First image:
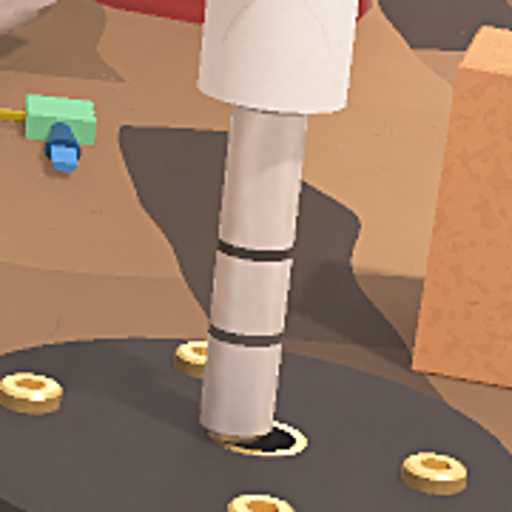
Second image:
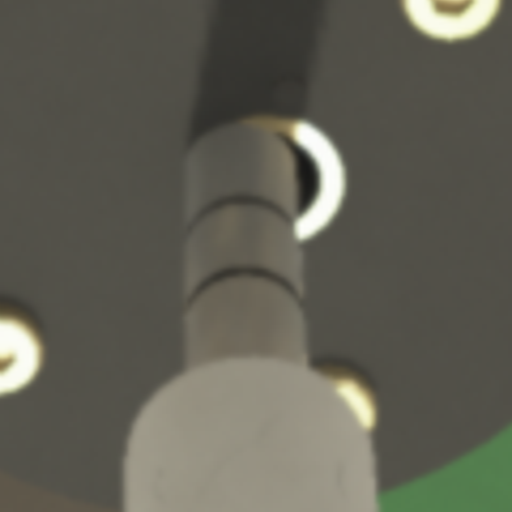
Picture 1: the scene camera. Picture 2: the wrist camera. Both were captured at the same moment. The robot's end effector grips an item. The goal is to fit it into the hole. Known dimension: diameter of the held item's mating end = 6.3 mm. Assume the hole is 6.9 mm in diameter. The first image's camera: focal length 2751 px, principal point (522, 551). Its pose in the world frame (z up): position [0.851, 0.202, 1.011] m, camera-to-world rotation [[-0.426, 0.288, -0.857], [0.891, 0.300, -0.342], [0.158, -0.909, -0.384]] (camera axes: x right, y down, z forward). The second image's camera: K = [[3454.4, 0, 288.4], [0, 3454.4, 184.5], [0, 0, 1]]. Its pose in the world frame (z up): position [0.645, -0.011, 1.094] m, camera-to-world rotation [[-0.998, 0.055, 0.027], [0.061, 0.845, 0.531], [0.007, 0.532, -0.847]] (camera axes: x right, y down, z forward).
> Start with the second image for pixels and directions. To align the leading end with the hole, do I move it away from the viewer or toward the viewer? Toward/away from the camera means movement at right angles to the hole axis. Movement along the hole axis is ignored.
away

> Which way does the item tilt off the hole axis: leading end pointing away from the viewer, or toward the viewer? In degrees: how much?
away, 2°
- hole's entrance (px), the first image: (257, 437)
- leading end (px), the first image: (234, 434)
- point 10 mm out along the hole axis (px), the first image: (271, 329)
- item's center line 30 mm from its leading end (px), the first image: (272, 94)
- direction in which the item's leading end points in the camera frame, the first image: [-0.14, 0.93, 0.35]
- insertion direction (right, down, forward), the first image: [-0.16, 0.91, 0.38]
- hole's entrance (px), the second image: (265, 181)
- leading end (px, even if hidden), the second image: (239, 163)
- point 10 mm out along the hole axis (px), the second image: (266, 276)
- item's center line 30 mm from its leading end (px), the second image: (249, 460)
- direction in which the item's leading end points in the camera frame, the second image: [-0.03, -0.50, 0.86]
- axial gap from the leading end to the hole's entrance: 0.0002 m
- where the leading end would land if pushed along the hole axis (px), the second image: (239, 161)
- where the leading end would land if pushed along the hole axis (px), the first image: (234, 436)
